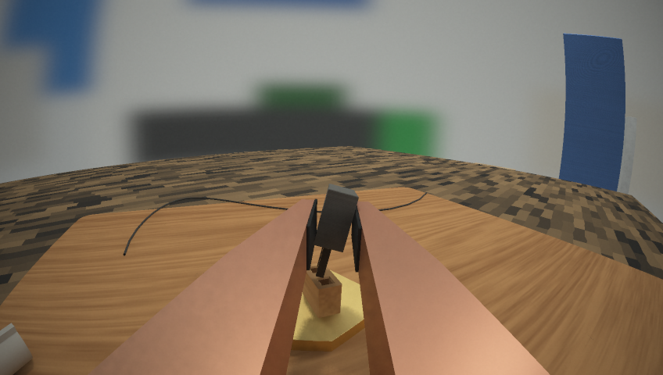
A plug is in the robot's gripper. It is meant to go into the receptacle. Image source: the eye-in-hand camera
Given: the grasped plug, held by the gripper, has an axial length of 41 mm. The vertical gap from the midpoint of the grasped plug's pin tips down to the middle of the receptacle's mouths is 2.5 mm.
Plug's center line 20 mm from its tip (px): (330, 232)
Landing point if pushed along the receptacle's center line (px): (320, 274)
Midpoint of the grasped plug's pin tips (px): (320, 270)

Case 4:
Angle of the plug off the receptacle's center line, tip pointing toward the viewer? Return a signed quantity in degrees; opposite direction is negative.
6

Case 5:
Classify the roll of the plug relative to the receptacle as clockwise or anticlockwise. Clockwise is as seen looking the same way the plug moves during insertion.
Clockwise
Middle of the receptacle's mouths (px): (321, 274)

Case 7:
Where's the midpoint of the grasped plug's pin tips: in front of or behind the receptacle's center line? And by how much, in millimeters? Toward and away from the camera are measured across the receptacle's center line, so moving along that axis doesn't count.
0 mm

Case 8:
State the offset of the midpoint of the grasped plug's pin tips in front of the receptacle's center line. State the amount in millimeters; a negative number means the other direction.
0

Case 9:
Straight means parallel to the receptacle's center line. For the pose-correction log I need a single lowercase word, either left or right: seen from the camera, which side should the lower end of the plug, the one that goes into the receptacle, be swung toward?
right

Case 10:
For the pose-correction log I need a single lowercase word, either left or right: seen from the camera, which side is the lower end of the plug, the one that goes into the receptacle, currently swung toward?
left
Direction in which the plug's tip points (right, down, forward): [-0.26, 0.96, 0.11]
